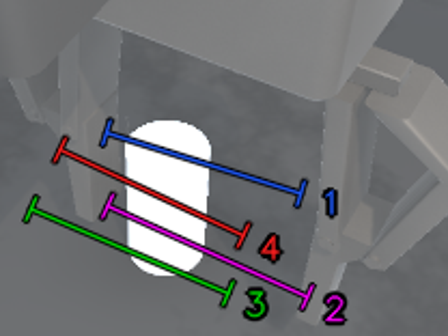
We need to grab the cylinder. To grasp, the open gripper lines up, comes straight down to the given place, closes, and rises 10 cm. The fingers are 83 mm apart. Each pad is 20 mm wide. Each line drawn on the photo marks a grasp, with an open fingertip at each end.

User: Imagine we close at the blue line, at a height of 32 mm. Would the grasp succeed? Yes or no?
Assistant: No
